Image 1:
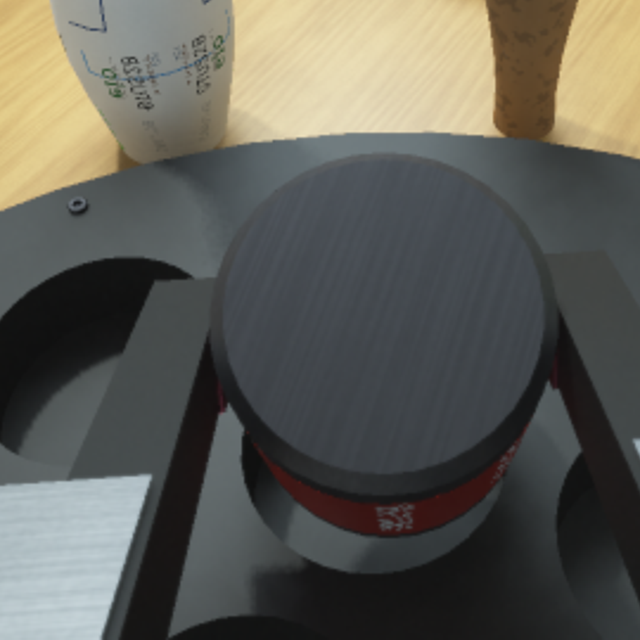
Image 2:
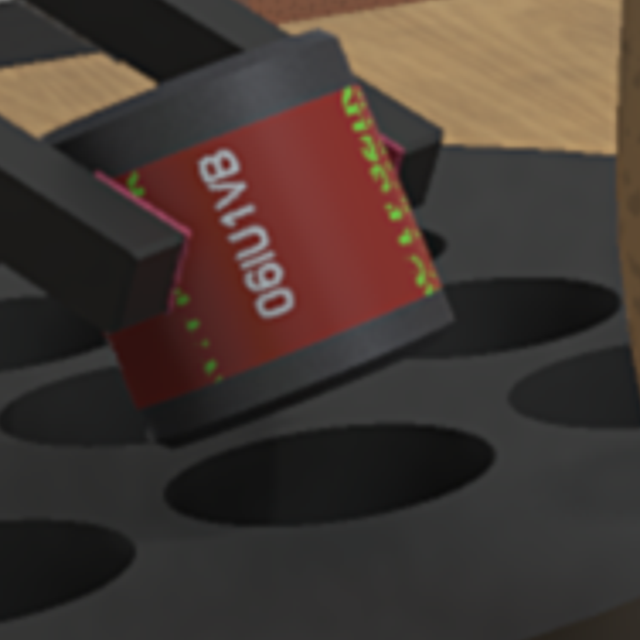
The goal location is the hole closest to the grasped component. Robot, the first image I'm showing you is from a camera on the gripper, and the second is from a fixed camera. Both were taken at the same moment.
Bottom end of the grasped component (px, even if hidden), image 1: (388, 392)
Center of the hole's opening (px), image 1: (374, 437)
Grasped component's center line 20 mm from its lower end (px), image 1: (386, 358)
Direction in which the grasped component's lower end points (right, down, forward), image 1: [0.02, 0.51, 0.86]
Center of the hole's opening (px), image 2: (330, 473)
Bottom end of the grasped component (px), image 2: (309, 393)
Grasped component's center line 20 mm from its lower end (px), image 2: (252, 255)
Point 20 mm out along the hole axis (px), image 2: (312, 333)
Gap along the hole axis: 12.4 mm
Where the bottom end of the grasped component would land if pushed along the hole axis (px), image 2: (320, 480)
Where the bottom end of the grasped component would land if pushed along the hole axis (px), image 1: (391, 433)

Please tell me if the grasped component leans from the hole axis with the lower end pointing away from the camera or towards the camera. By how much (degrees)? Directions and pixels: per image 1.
20° away

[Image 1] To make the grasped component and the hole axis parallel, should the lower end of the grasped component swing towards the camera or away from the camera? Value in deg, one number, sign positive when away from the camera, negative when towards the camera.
-20

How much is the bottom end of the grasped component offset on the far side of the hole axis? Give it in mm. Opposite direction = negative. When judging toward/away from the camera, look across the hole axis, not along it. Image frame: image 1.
0.5

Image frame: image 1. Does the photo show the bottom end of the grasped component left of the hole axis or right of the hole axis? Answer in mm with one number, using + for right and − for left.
2.9

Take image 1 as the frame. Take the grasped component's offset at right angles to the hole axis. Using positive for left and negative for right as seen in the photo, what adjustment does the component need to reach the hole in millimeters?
+2.9 mm
